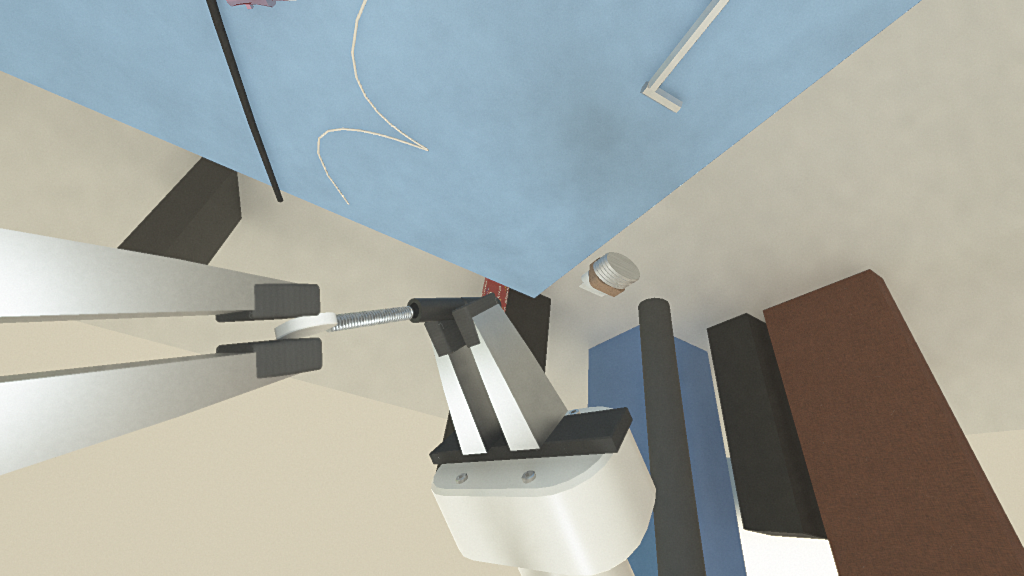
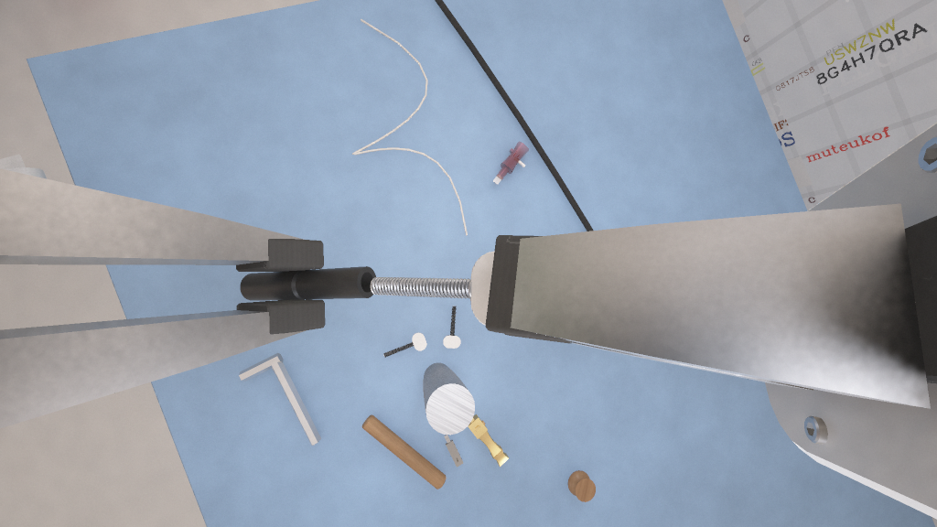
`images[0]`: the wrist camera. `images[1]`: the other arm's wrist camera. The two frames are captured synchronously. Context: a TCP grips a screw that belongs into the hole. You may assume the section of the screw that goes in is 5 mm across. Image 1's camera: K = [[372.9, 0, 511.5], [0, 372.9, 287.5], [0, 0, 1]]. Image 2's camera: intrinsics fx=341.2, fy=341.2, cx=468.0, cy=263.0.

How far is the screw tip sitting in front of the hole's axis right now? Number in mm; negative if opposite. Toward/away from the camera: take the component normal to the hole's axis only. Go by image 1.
+1.3
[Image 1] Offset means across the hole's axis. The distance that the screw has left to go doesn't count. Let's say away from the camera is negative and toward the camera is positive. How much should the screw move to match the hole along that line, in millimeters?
-1.3 mm
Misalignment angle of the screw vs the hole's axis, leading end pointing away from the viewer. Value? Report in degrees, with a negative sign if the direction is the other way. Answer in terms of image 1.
+4
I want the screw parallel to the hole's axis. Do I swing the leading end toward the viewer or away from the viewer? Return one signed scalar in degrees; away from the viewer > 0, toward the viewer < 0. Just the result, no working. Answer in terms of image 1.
-4
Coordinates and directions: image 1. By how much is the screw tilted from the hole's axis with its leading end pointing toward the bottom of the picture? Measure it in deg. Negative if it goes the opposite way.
-4
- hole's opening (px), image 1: (414, 310)
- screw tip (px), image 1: (408, 312)
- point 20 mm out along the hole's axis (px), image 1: (362, 313)
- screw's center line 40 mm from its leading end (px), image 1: (288, 329)
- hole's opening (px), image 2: (367, 282)
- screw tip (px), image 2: (375, 285)
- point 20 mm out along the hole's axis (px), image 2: (431, 279)
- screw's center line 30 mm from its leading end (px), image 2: (476, 288)
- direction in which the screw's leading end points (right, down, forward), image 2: [-0.91, 0.00, 0.41]
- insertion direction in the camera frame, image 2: [-0.94, 0.05, 0.34]
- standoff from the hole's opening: 3.4 mm
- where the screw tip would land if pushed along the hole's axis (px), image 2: (365, 286)
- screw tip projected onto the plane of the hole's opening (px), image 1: (416, 312)
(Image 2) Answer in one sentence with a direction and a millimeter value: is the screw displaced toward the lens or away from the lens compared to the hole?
It is displaced 1.0 mm toward the lens.
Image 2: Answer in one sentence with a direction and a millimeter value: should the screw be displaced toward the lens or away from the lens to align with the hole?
It should be displaced 1.0 mm away from the lens.
